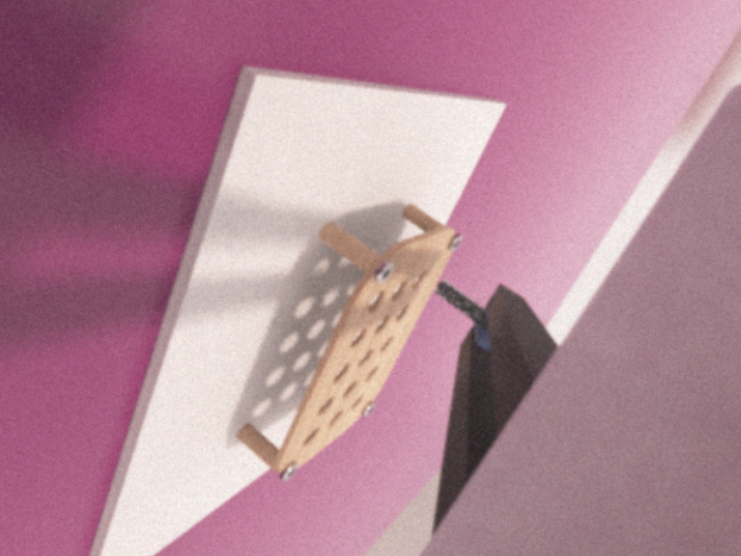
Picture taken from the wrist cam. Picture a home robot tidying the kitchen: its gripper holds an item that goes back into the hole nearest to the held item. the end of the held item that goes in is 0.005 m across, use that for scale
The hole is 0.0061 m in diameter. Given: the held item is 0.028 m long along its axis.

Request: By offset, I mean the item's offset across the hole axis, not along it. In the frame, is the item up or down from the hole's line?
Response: It's up from the line in the frame.
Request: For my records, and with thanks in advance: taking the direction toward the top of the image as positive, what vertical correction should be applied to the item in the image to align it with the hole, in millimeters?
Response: -2 mm
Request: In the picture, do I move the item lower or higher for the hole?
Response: Move it lower in the picture.
